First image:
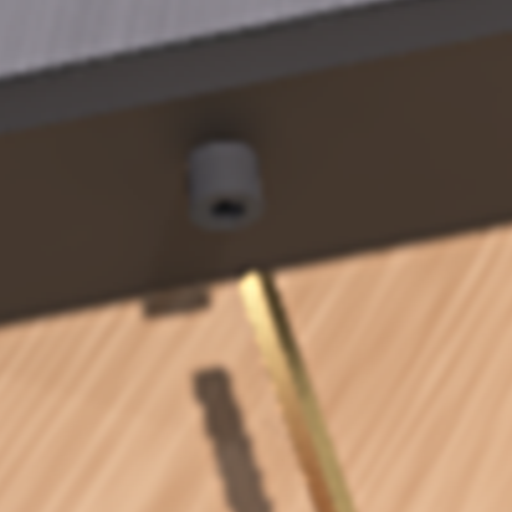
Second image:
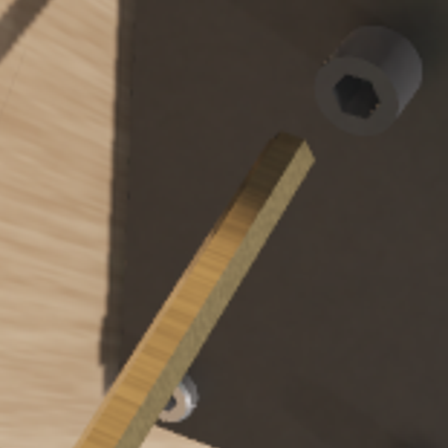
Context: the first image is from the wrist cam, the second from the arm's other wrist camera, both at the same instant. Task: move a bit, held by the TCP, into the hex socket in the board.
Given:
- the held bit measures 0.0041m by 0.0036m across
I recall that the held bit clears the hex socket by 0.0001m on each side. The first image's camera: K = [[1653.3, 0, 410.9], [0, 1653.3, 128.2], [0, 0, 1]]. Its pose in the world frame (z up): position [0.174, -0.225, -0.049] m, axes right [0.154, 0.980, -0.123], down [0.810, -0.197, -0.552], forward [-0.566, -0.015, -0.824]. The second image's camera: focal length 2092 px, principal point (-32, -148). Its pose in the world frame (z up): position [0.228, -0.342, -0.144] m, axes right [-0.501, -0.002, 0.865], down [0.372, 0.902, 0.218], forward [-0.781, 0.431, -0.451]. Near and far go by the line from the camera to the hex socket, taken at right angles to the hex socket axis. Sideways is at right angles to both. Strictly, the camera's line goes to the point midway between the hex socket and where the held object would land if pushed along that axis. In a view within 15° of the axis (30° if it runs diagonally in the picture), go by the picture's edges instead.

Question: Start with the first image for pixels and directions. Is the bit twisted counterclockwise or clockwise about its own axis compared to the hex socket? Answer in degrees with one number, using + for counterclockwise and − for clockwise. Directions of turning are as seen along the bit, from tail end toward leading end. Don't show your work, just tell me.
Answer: -5

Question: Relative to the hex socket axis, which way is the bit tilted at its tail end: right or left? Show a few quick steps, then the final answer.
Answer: Leading end at (256, 282)
20 mm back along its center line: (316, 455)
If it were straight, that would be at (278, 466)
The difference has a component of 38.8 px right
At about 10.7 px/mm, that's 38.8 / 10.7 = 3.6 mm
Its tail end leans asin(3.6 / 20) = 10° that way, so its leading end points left
Final answer: Right

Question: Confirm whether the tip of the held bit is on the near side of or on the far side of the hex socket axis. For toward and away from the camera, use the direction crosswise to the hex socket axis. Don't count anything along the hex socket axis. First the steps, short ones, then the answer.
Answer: The first image: leading end at (256, 282), hex socket at (226, 211)
The second image: leading end at (292, 148), hex socket at (356, 96)
Let g be the gap along the axis, d the offset away from the first image's camera, and s the offset to the right in the first image
s ≈ 2.2 mm
In the first image it looks 7.4 mm out along the axis: 0.84 g + 0.54 d = 7.4
In the second image it looks -1.5 mm across the axis (right is positive): -0.95 d + 0.3 s = -1.5
Solving: g = 7.3 mm, d = 2.3 mm
Final answer: Far side

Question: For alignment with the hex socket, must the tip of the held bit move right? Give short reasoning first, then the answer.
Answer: Leading end at (256, 282), hex socket at (226, 211)
Gap along the axis ≈ 7.4 mm
Pushed straight in, it lands at (249, 220)
Its miss has a component of 21.7 px right
Scale that way ≈ 9.82 px/mm
Offset = 21.7 / 9.82 = 2.2 mm
Final answer: No
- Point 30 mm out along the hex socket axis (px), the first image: (256, 485)
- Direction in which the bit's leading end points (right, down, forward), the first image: [-0.33, -0.76, 0.56]
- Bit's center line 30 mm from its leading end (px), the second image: (130, 409)
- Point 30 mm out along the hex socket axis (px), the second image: (209, 287)
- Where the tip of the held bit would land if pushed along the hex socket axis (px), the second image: (325, 106)
